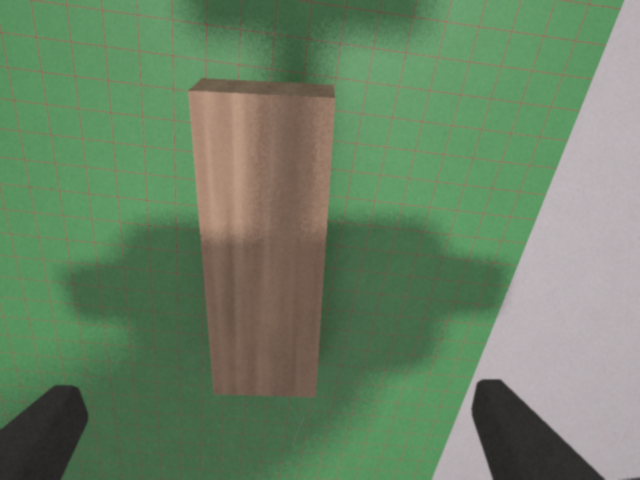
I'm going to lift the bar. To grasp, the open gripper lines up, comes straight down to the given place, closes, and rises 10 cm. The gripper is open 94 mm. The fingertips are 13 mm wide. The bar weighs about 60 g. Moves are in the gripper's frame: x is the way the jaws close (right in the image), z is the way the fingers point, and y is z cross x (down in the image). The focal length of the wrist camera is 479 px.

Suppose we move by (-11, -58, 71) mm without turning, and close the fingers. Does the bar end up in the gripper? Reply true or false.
true
